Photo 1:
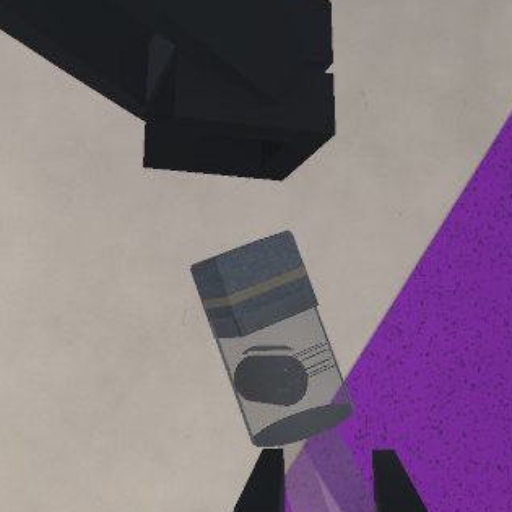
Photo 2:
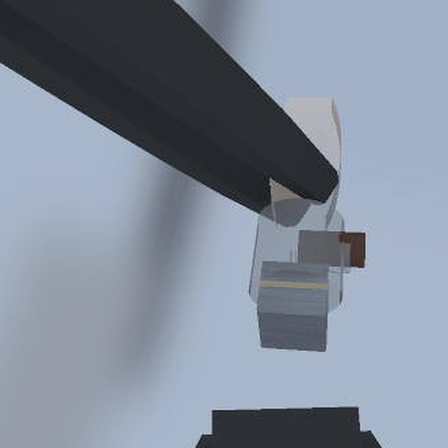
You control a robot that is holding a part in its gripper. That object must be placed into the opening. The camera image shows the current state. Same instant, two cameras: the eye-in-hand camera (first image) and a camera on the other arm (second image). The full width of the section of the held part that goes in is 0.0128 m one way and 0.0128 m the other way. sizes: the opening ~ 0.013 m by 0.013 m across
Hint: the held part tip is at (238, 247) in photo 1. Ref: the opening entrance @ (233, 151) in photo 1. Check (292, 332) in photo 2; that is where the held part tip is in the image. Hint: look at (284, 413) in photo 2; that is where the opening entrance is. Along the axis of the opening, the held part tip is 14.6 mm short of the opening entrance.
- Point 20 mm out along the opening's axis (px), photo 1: (232, 279)
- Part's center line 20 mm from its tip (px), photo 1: (284, 374)
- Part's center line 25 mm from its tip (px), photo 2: (300, 232)
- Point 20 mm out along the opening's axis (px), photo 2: (279, 303)
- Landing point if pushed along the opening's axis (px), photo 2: (296, 413)
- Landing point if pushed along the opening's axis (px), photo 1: (239, 157)

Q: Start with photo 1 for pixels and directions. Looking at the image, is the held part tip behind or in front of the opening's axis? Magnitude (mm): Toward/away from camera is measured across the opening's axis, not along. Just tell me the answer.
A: 2.5 mm behind

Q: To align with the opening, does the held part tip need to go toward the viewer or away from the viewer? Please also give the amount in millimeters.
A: 2.5 mm toward

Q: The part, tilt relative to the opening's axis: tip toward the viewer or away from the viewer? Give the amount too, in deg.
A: 14° toward

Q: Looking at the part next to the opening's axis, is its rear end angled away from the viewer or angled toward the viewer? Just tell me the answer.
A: Away

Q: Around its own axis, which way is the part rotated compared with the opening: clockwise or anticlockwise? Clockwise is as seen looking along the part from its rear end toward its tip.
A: Clockwise

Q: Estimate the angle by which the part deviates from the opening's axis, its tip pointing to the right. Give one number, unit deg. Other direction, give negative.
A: -21

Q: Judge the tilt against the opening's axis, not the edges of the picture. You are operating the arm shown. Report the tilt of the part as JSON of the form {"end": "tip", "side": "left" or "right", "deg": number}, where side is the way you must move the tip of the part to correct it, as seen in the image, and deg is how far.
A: {"end": "tip", "side": "right", "deg": 21}

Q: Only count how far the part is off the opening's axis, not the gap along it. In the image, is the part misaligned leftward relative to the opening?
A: No

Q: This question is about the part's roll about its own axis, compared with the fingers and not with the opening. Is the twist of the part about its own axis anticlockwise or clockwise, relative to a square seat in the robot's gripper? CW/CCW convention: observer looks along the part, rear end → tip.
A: Clockwise
